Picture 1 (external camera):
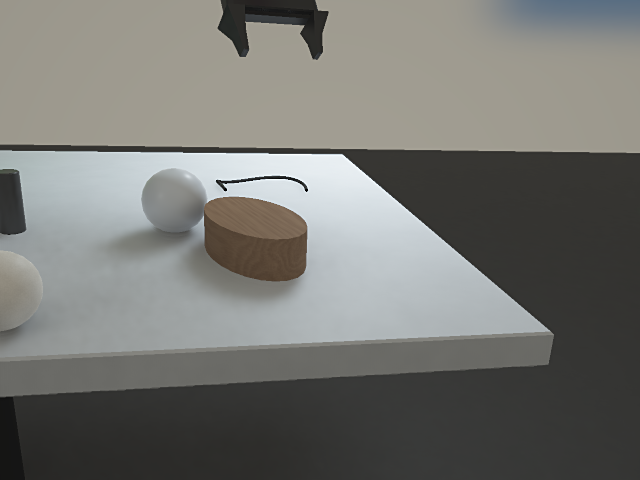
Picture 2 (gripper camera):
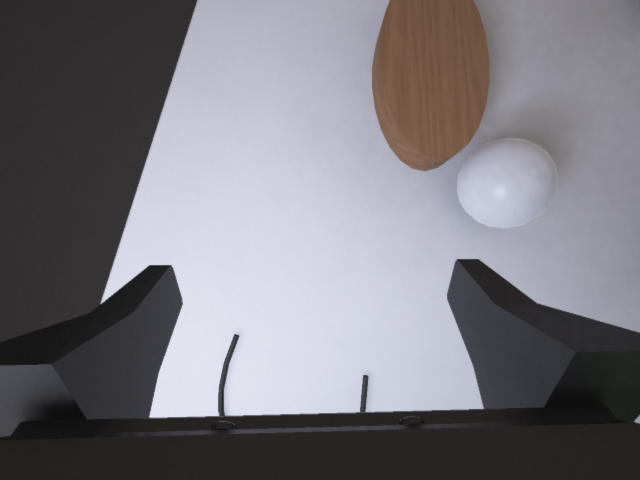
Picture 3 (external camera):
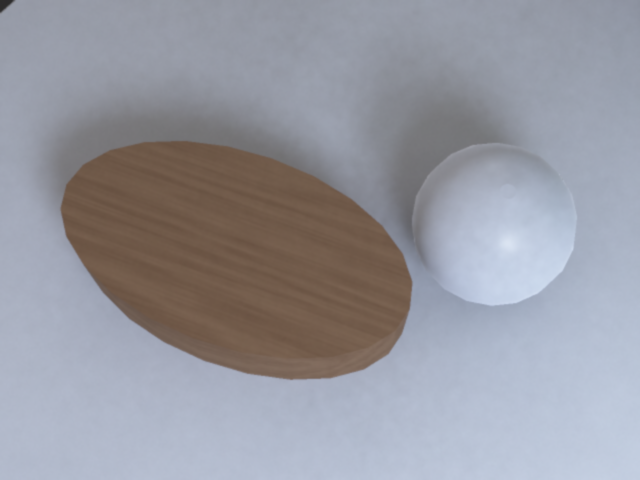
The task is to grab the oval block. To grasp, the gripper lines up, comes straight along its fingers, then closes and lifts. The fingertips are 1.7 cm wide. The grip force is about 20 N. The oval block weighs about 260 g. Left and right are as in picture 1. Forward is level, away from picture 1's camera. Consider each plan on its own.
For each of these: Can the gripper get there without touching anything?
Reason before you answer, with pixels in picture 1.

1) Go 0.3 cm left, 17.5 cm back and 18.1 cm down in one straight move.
Path of the gripper's tip: (282, 55) to (265, 239)
Height above the table: 19.1 cm to 1.0 cm
After 20.5 cm, a finger hits the oval block at (226, 205).
Answer: No.

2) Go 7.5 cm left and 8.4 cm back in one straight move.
Path of the gripper's tip: (282, 55) to (208, 52)
Height above the table: 19.1 cm to 19.1 cm
Nothing is in the way.
Answer: Yes.

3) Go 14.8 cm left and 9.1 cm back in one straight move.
Path of the gripper's tip: (282, 55) to (139, 49)
Height above the table: 19.1 cm to 19.1 cm
Nothing is in the way.
Answer: Yes.

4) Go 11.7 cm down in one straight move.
Path of the gripper's tip: (282, 55) to (280, 149)
Height above the table: 19.1 cm to 7.5 cm
Nothing is in the way.
Answer: Yes.
